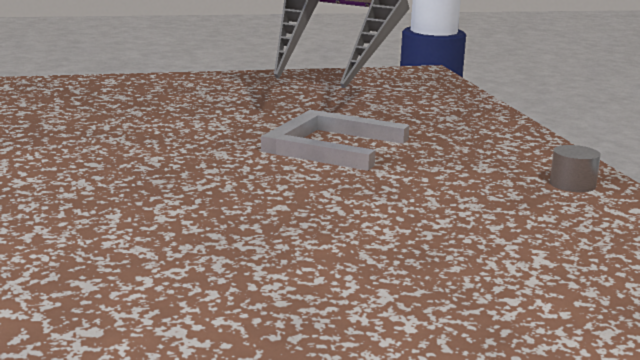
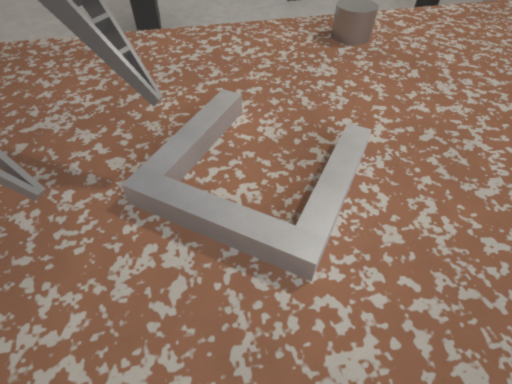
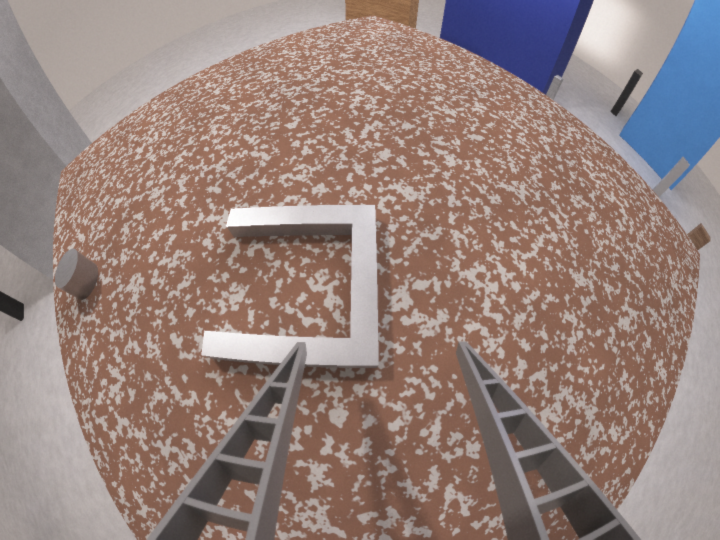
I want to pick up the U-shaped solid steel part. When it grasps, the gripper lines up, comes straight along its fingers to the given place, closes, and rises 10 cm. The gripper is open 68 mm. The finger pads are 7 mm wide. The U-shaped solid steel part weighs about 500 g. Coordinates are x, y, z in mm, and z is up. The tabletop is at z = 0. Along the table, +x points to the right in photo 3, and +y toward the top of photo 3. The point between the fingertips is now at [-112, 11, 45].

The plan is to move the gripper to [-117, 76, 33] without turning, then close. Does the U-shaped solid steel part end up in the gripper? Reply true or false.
false

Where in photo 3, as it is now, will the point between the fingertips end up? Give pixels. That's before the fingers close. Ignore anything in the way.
[367, 236]

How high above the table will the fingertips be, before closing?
33 mm
